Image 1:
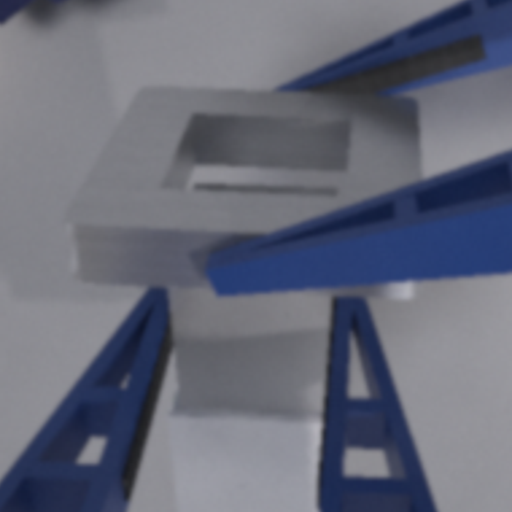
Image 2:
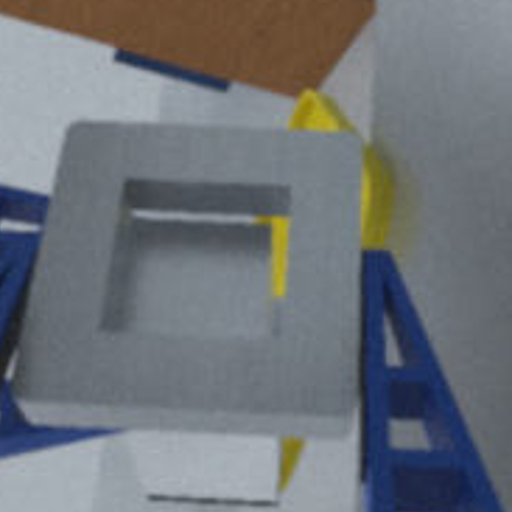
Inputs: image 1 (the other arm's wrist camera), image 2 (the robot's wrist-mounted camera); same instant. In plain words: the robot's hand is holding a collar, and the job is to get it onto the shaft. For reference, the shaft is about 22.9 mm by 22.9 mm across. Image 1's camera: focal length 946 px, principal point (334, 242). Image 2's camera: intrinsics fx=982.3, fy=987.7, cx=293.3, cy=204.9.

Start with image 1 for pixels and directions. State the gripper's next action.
Shift the collar 1.0 mm to the left and 1.8 mm nearer to the camera. Then slide it straight on.

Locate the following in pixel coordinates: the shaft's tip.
(257, 221)

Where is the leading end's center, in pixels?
(263, 206)

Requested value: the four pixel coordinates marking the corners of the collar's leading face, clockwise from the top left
(145, 134), (414, 146), (421, 301), (67, 284)

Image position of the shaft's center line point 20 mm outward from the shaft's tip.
(253, 95)

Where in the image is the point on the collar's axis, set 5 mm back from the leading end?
(263, 176)

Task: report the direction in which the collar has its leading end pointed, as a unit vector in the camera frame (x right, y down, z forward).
[-0.02, 0.85, 0.52]

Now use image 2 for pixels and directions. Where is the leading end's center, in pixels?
(203, 284)

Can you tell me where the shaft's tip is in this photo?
(192, 285)

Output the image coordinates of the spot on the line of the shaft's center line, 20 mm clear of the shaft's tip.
(180, 213)

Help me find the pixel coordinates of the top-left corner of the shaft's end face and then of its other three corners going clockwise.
(128, 217), (272, 224), (262, 358), (106, 350)

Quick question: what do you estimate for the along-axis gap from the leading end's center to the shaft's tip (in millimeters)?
1.6 mm

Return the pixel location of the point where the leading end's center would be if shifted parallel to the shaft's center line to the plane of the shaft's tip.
(204, 289)

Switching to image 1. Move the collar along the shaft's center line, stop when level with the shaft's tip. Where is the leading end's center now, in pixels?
(264, 215)

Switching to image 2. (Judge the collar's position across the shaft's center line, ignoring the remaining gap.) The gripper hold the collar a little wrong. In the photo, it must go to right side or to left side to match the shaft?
Left side

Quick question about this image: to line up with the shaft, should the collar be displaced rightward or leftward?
It should be displaced leftward.
